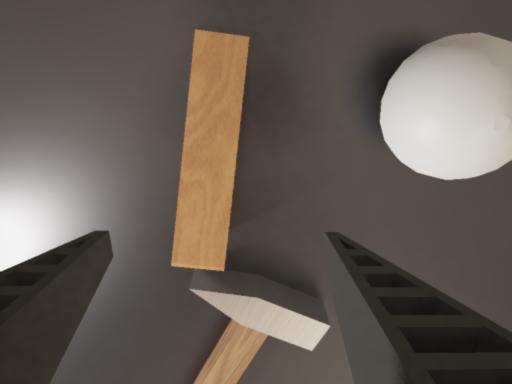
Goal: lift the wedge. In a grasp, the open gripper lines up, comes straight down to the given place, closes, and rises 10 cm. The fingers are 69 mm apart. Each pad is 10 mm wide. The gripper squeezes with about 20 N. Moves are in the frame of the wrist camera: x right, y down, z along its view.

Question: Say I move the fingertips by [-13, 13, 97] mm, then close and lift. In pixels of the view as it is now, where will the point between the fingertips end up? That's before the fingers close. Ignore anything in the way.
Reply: [213, 240]

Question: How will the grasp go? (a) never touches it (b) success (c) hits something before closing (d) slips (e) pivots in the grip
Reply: b
